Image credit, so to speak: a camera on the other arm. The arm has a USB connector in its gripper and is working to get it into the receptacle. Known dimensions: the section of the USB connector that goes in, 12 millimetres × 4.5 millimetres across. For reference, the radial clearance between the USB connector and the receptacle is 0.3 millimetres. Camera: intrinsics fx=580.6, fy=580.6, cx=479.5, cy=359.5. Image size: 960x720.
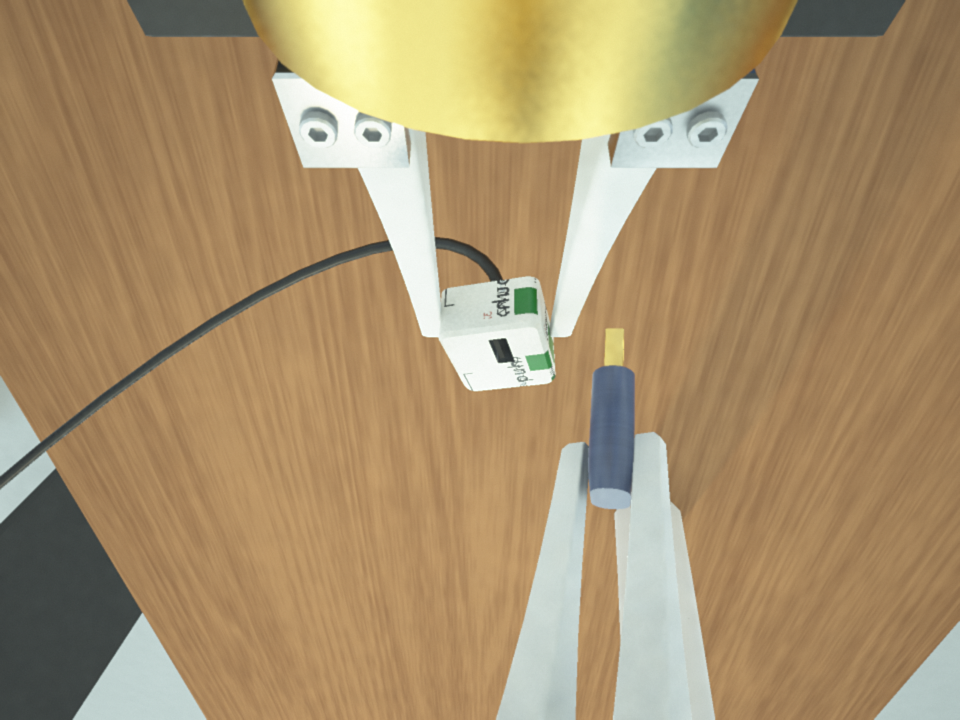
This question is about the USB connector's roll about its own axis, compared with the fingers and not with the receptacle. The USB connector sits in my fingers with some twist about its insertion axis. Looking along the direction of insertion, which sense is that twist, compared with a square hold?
Clockwise

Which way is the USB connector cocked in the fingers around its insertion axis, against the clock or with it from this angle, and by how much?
With the clock, 23°

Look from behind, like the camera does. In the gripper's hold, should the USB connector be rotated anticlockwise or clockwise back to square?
It should be rotated anticlockwise by 23 degrees.

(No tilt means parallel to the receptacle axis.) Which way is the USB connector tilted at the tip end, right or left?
Right

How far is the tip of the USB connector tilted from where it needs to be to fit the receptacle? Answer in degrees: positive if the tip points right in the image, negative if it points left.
+7°

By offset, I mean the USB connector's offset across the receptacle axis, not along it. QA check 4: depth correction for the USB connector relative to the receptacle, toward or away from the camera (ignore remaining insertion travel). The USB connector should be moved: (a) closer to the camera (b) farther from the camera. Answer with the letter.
b

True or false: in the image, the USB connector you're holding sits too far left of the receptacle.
False

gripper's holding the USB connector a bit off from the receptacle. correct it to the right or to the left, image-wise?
to the left

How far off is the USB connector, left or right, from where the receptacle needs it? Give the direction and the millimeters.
30.1 mm right
